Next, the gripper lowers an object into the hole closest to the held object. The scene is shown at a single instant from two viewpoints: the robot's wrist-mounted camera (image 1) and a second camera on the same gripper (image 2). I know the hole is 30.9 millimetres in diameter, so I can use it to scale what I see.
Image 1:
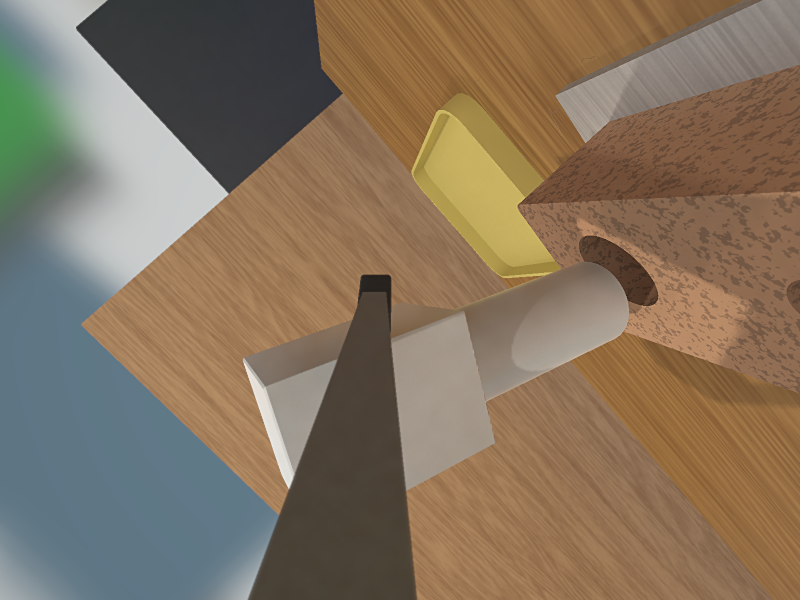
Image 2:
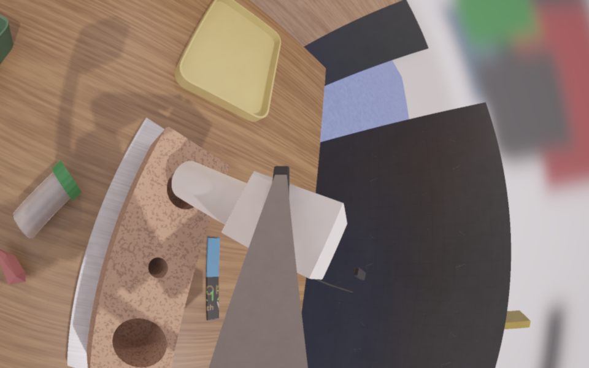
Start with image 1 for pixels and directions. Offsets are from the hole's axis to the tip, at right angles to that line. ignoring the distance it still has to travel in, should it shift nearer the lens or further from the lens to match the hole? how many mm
nearer the lens, 7 mm
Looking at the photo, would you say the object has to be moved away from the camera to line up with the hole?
No
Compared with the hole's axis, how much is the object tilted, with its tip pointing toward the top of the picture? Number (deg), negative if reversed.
-15
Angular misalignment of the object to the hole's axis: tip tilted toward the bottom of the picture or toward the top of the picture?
Down
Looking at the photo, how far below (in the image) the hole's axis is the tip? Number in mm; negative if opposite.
2
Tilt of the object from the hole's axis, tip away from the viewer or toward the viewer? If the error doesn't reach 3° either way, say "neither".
Away
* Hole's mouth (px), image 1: (616, 271)
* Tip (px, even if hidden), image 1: (596, 300)
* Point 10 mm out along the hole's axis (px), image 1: (594, 291)
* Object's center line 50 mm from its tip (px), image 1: (477, 351)
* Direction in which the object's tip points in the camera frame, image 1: [0.87, -0.31, 0.39]
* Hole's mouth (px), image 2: (185, 189)
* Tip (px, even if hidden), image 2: (185, 179)
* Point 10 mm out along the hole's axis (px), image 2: (190, 187)
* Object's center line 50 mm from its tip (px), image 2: (236, 204)
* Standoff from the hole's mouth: 9 mm
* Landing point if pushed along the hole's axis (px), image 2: (181, 180)
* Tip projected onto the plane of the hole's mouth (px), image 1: (615, 281)
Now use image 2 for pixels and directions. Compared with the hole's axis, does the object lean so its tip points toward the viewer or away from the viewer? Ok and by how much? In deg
Toward, 11°
